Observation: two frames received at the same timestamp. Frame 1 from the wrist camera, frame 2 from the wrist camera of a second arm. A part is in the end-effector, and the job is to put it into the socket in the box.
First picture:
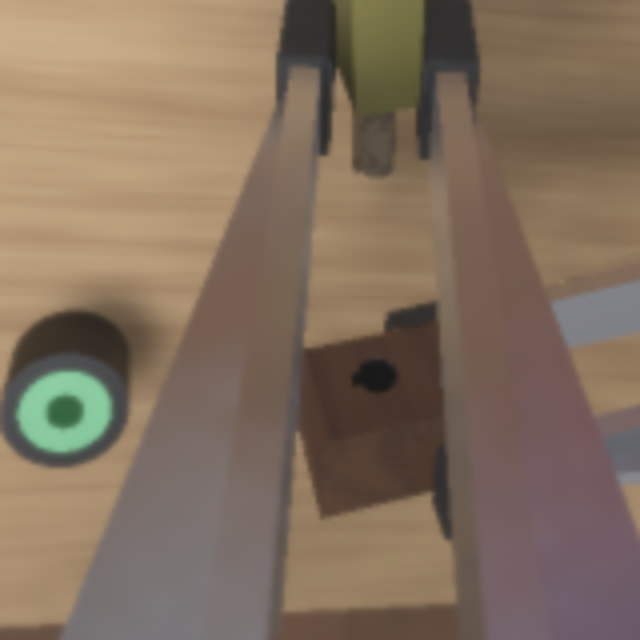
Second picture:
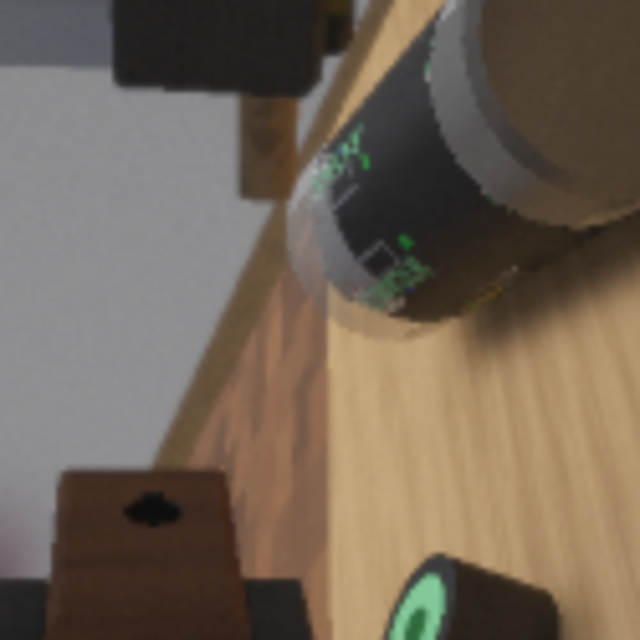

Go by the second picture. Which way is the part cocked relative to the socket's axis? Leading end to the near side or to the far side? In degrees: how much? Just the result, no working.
3 deg to the near side
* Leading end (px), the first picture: (376, 166)
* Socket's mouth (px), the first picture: (377, 375)
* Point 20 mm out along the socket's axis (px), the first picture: (382, 287)
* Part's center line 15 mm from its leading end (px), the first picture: (376, 88)
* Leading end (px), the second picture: (265, 195)
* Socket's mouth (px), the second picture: (153, 510)
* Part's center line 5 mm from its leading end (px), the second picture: (267, 139)
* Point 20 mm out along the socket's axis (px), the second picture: (155, 338)
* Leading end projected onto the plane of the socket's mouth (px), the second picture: (246, 517)
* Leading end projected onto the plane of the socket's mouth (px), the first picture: (368, 323)
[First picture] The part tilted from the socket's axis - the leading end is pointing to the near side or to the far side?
Far side
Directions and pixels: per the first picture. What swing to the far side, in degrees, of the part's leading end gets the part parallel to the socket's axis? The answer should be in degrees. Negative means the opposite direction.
-2
